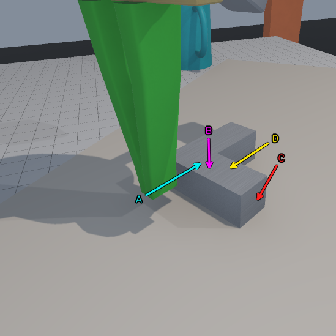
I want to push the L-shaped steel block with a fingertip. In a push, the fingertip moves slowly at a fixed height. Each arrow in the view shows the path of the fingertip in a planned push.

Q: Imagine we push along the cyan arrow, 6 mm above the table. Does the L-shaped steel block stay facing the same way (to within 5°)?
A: No.
